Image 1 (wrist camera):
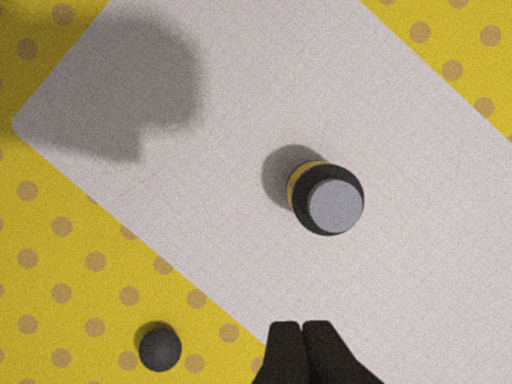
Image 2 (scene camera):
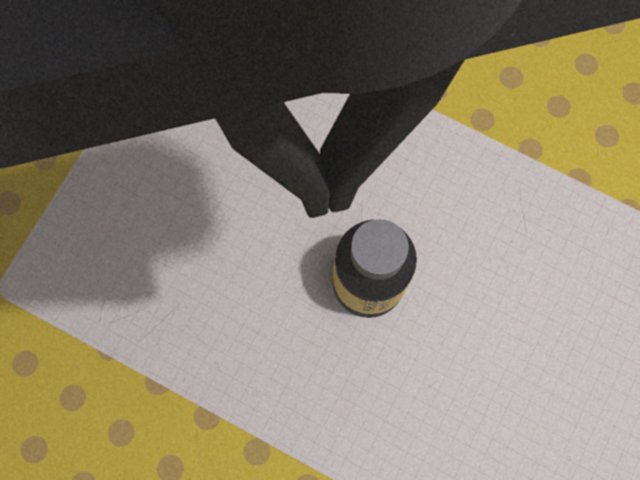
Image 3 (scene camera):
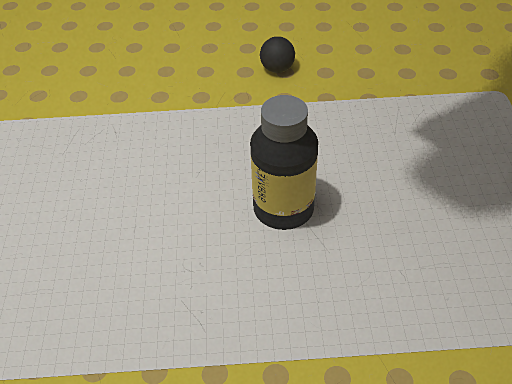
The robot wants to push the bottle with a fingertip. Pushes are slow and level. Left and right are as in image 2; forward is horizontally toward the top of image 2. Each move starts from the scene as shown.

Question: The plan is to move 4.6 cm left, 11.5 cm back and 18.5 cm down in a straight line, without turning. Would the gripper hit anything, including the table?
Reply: No.

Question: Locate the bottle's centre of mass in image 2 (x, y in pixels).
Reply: [373, 268]

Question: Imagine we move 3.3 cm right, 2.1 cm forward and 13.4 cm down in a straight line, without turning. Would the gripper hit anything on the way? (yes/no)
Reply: no

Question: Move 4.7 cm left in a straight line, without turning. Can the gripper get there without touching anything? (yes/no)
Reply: yes

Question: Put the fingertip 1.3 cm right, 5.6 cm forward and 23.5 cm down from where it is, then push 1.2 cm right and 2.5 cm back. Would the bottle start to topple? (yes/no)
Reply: no
